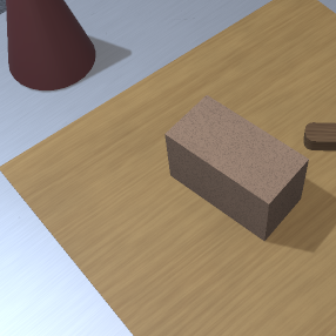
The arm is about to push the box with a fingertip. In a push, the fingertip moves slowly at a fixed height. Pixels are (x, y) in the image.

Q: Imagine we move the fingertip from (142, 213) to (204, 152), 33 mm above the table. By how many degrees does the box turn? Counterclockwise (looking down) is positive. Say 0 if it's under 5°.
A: -21
